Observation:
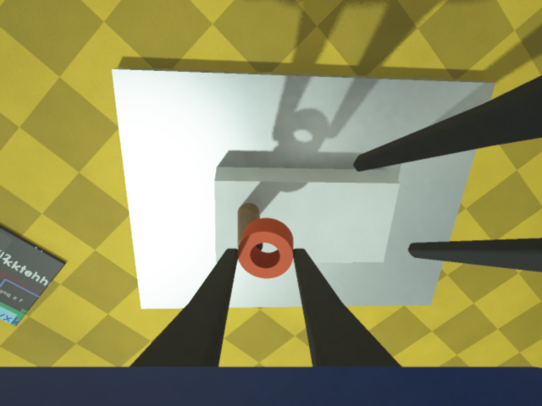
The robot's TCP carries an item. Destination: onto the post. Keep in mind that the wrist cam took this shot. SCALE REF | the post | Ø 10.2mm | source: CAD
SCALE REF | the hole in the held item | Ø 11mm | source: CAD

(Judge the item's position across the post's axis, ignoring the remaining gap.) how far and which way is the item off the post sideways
6.9 mm right

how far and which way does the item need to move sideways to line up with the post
6.9 mm left

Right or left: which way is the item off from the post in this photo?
It's off to the right.

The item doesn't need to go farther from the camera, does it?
Yes, it does.

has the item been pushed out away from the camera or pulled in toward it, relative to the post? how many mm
pulled in toward the camera, 3.8 mm

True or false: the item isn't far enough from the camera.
True

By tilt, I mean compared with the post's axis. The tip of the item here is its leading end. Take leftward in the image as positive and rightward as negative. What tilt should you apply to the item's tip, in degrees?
9°

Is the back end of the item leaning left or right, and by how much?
Left, 9°

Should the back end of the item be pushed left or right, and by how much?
Right, 9°
